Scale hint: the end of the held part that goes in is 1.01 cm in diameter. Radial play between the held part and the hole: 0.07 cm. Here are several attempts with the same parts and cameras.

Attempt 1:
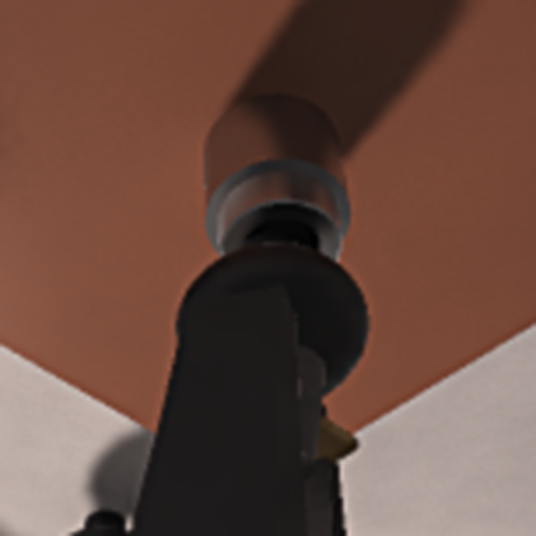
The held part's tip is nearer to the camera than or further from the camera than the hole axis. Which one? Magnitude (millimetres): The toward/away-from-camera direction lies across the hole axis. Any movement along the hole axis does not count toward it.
further, 0.6 mm
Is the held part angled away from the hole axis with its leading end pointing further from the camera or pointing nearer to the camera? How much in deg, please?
0 degrees
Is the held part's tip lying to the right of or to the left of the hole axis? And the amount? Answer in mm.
left, 2.3 mm
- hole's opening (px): (281, 250)
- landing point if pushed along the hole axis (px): (265, 255)

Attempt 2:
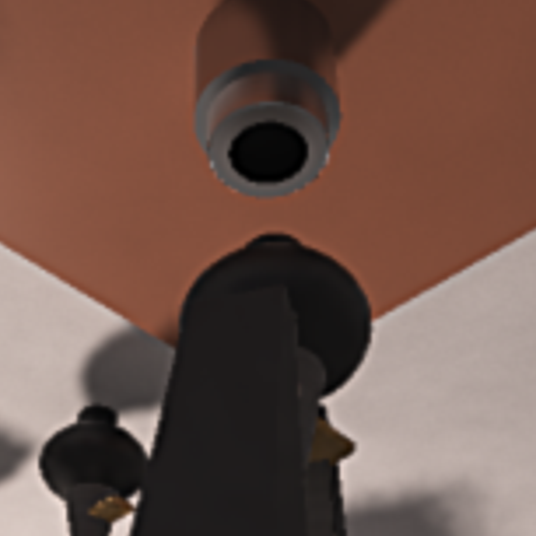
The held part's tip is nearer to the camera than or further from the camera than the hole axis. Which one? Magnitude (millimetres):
further, 7.7 mm
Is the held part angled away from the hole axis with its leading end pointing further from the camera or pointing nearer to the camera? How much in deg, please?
further, 5 degrees
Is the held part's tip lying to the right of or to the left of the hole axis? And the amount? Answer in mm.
right, 0.2 mm
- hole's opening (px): (268, 153)
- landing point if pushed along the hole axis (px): (271, 194)

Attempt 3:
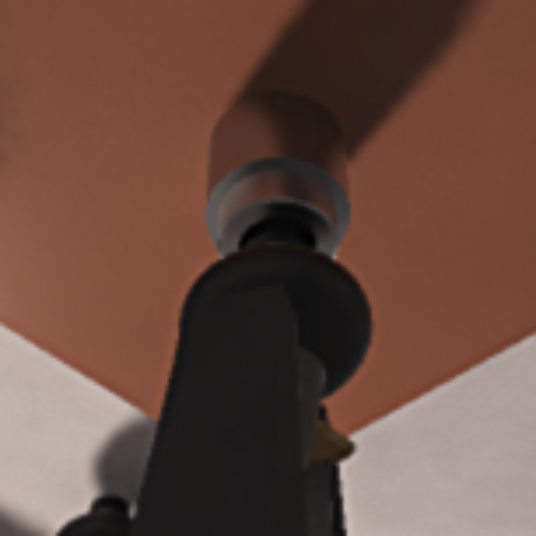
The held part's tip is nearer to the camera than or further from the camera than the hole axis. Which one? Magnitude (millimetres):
nearer, 0.1 mm
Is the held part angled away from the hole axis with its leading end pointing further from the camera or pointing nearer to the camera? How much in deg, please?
0 degrees
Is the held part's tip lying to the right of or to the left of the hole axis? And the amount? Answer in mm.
left, 0.4 mm
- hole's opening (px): (277, 248)
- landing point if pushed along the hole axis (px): (274, 247)

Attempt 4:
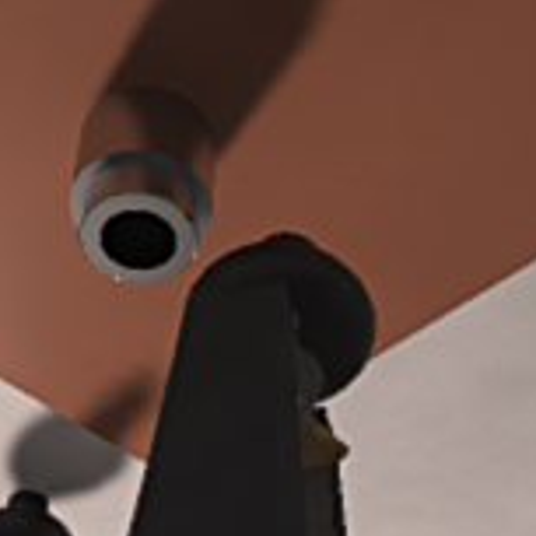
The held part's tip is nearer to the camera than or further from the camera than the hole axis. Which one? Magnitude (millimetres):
nearer, 1.3 mm
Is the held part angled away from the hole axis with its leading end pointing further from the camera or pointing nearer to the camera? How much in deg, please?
0 degrees
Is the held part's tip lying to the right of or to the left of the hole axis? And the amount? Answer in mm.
right, 21.5 mm
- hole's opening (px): (138, 240)
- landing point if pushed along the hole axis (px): (286, 240)

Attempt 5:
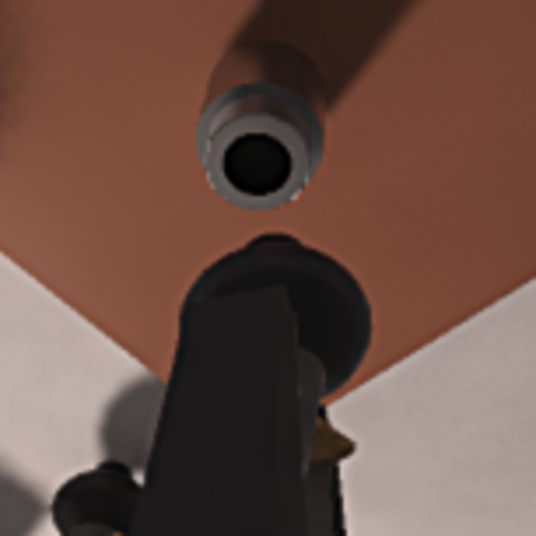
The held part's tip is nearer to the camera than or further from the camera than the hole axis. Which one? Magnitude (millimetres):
nearer, 1.8 mm
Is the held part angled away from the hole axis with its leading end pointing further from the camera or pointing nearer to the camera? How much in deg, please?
nearer, 7 degrees
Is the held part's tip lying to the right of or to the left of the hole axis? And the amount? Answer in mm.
right, 4.3 mm
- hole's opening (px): (257, 165)
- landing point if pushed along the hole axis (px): (284, 158)
